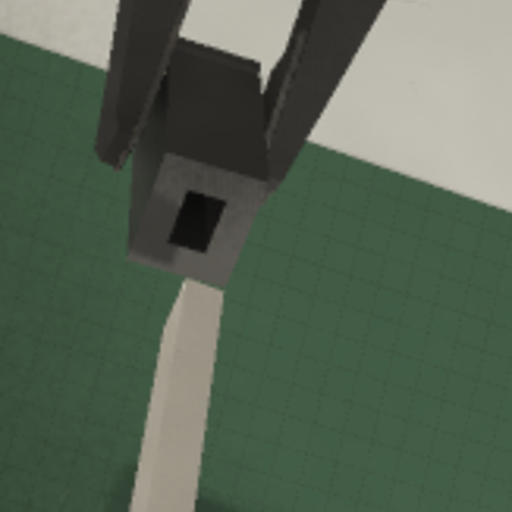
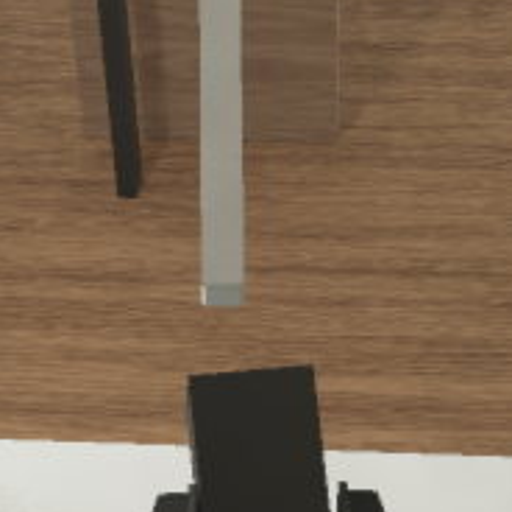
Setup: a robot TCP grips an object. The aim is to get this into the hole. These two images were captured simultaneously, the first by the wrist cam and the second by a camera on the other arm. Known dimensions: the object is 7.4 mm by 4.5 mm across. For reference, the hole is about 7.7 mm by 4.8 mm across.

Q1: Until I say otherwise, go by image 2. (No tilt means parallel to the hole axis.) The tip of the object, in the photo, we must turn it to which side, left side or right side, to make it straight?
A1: right
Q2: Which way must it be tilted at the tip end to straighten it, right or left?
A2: right
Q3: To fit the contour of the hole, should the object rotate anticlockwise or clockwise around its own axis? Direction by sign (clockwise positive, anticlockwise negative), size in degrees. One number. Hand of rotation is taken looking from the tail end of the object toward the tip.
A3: -2
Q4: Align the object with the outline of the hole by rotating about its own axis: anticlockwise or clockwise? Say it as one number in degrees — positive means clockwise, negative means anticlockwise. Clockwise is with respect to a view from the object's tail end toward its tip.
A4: -2
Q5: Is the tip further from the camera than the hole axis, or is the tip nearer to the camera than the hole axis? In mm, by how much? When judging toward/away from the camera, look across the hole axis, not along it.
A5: Further, 4 mm
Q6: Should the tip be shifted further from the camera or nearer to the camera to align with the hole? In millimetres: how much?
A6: Nearer, 4 mm
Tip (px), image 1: [193, 308]
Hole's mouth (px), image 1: [196, 222]
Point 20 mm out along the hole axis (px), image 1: [197, 320]
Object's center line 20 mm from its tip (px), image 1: [177, 411]
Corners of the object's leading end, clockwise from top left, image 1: [186, 276], [224, 290], [200, 339], [164, 325]
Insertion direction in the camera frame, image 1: [-0.02, -0.65, 0.76]
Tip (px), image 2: [222, 297]
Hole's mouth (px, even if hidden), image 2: [246, 387]
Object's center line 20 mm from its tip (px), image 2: [221, 124]
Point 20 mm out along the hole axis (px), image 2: [226, 205]
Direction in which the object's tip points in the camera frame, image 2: [0.03, 0.98, -0.21]
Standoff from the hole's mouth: 11 mm
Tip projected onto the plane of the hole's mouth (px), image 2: [233, 397]
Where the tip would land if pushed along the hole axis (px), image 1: [193, 255]
